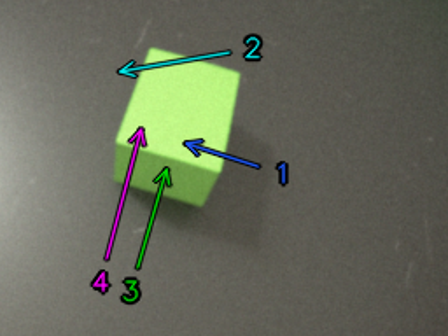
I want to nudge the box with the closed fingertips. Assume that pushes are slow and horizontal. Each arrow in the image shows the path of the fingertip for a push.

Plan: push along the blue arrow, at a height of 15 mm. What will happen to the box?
It slides, and turns clockwise by about 15° (seen from above).
